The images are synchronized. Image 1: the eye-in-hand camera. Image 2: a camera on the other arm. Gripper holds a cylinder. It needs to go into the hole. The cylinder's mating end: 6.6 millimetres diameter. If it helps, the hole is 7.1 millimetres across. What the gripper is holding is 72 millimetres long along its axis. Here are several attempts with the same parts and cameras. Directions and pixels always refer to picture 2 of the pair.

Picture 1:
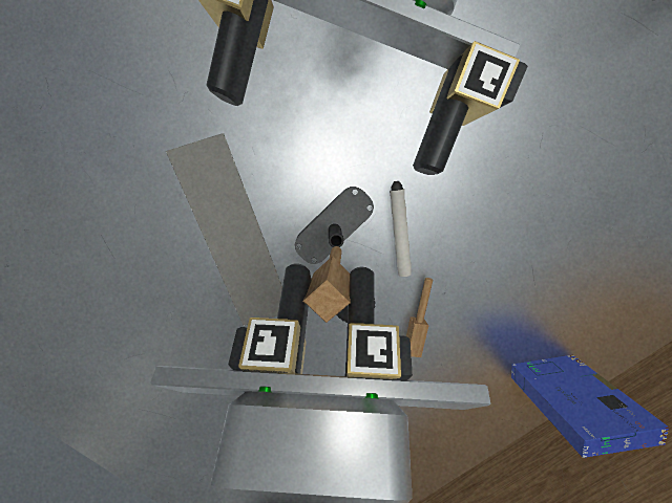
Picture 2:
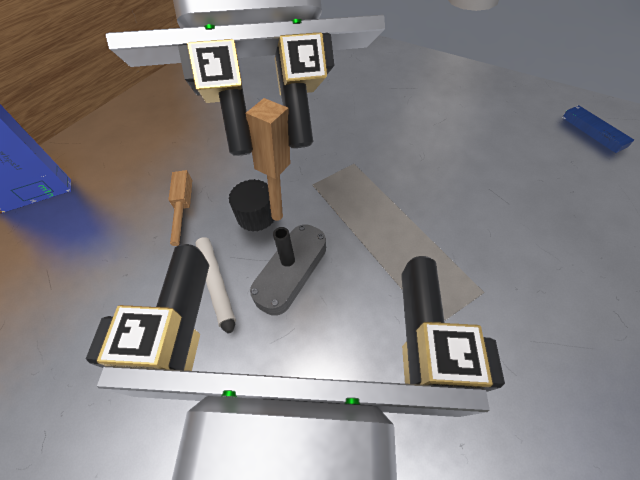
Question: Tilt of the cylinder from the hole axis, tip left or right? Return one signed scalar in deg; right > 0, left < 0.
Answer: -5
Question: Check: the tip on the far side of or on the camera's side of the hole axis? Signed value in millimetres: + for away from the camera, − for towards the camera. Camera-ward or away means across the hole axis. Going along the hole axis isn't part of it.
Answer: 4

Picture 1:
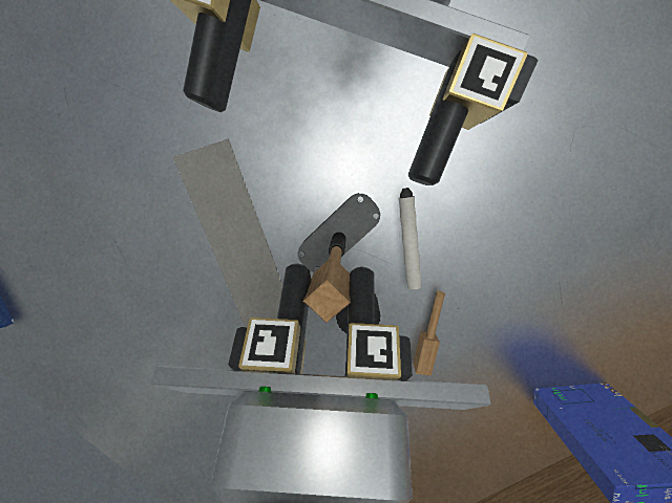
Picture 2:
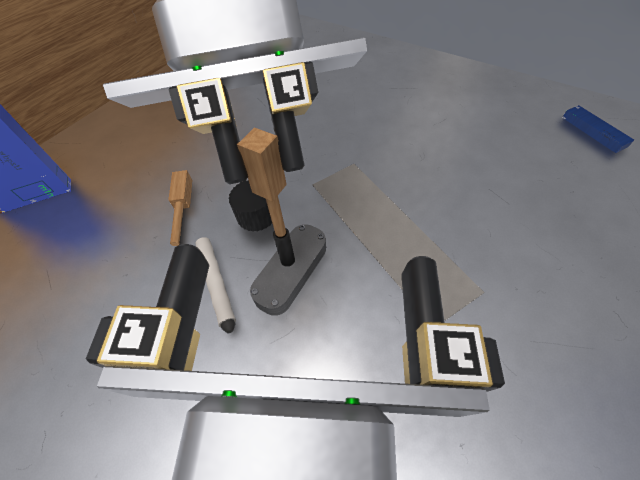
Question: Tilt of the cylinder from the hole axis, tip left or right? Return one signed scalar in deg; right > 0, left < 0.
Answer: 0
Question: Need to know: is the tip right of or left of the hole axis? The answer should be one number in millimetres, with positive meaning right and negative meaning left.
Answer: 0
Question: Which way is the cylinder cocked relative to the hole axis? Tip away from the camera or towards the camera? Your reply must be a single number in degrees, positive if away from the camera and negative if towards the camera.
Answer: 0
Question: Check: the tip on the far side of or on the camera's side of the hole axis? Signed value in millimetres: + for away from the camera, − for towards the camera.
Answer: 0
